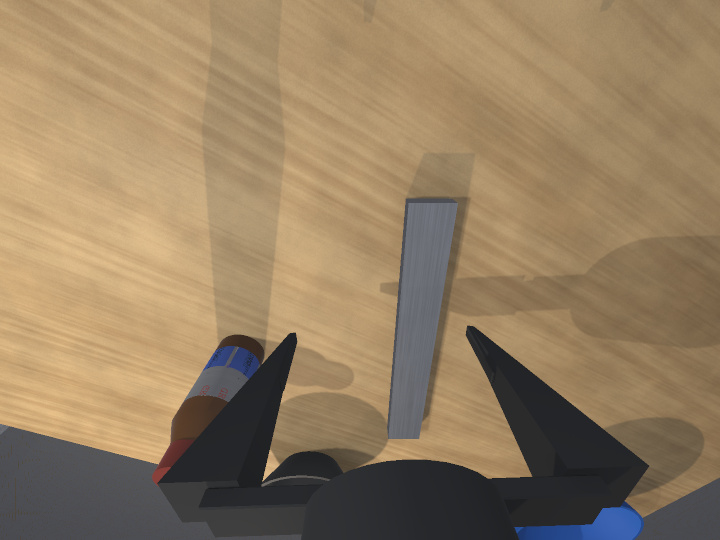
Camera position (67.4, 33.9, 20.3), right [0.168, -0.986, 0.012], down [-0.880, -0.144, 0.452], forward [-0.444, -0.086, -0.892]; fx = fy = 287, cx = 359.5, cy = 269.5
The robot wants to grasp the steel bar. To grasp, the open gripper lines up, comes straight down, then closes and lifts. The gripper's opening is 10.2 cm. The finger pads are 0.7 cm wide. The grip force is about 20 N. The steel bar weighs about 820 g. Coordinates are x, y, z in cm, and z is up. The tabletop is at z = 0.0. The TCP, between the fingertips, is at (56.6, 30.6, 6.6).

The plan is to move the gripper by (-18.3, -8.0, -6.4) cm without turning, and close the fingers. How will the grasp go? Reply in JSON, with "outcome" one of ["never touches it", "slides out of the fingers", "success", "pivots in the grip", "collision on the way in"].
{"outcome": "never touches it"}

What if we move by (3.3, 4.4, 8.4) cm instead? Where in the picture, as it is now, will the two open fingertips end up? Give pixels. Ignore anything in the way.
(91, 424) and (458, 411)

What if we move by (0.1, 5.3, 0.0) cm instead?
(205, 323) and (379, 316)
